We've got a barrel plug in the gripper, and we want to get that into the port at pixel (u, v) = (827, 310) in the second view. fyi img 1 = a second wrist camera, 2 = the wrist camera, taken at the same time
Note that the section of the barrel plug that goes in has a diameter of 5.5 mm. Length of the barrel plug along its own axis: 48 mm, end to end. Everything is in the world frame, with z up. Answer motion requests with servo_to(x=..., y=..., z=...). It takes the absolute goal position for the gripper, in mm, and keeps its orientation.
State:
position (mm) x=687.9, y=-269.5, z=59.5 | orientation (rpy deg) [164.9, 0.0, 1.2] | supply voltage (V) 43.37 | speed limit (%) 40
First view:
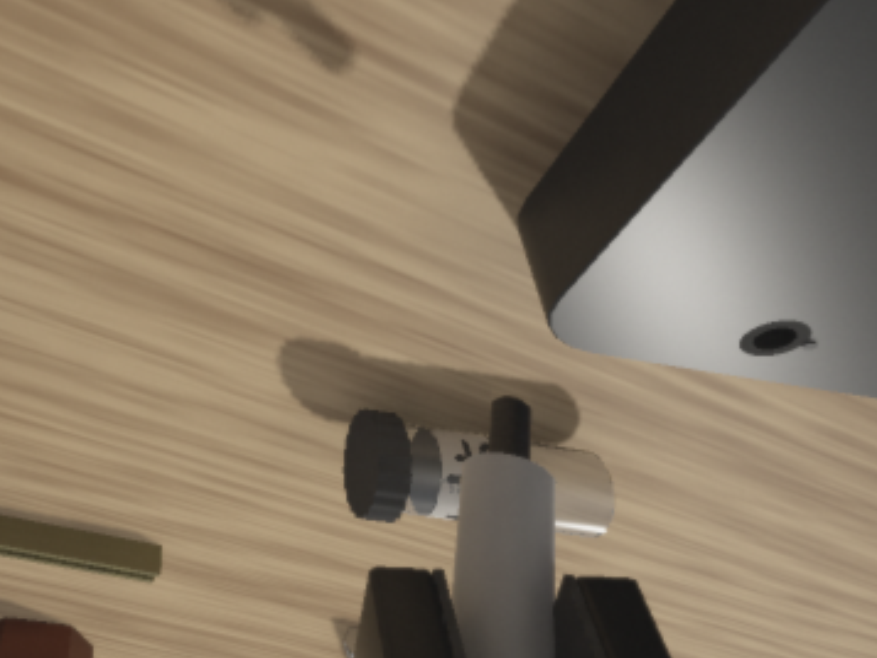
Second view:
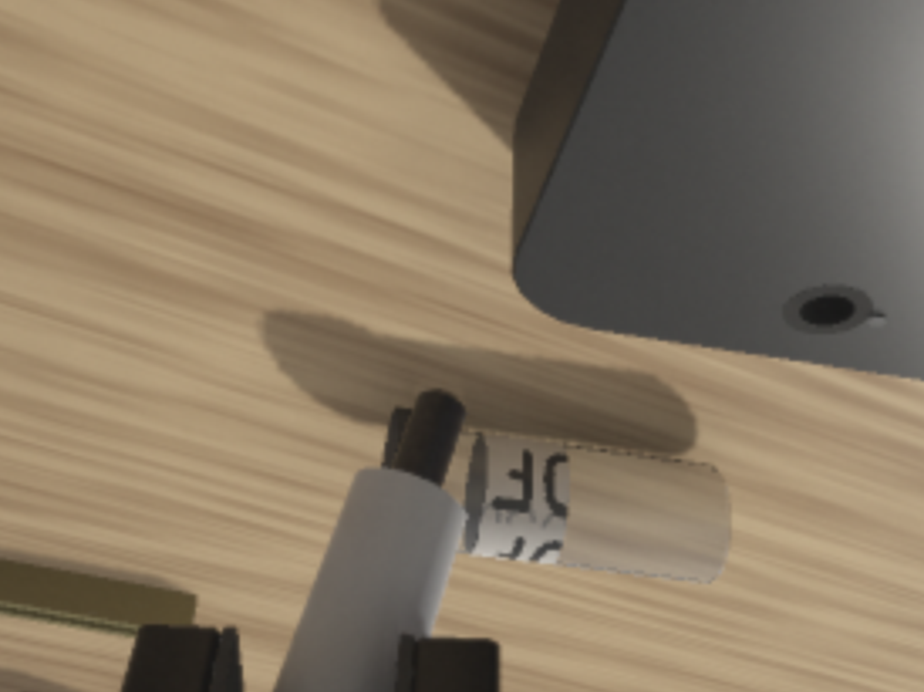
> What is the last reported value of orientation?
[164.9, 0.0, 1.2]
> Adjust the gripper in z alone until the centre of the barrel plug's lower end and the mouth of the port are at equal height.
servo_to(x=687.9, y=-269.5, z=48.2)
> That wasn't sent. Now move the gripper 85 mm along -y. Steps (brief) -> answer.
Now at x=687.9, y=-269.5, z=59.5
Move by x=0.0, y=-85.0, z=0.0
x: 687.9 + 0.0 = 687.9
y: -269.5 - 85.0 = -354.5
z: 59.5 + 0.0 = 59.5
So: servo_to(x=687.9, y=-354.5, z=59.5)
